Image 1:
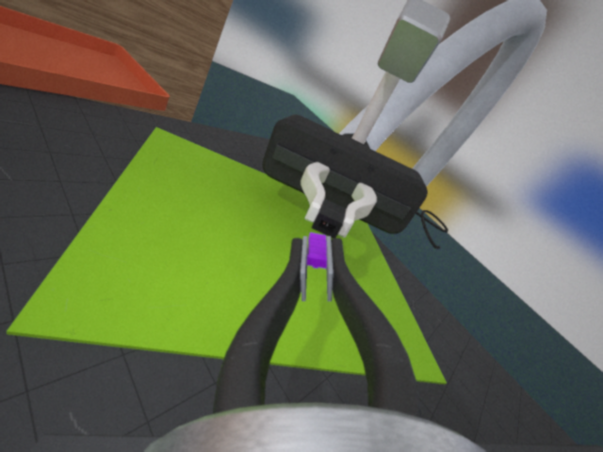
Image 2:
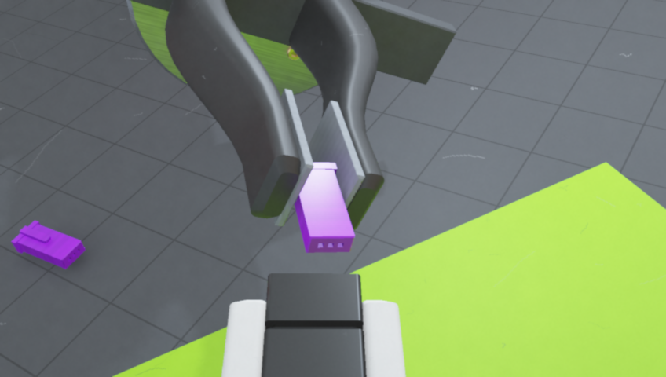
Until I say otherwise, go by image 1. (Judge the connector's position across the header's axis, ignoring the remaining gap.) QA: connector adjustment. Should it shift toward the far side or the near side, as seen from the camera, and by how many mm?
Near side, 1.1 mm
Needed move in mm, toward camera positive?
1.1 mm
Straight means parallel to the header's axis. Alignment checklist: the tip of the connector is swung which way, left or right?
left
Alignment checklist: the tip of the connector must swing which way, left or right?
right
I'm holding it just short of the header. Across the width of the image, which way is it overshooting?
To the left.
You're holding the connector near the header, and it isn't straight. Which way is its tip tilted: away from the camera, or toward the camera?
toward
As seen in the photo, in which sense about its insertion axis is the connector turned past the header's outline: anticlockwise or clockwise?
anticlockwise
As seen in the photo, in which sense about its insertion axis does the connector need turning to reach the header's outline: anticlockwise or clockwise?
clockwise
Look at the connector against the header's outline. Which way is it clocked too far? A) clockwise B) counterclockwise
B
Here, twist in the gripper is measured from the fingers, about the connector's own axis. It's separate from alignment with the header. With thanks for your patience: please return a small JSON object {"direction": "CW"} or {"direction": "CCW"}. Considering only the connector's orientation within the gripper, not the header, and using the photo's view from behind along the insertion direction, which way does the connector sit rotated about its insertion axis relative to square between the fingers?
{"direction": "CW"}
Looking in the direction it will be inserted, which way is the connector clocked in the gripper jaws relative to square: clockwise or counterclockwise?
Clockwise
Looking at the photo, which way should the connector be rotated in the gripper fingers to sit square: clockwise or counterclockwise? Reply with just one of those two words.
counterclockwise
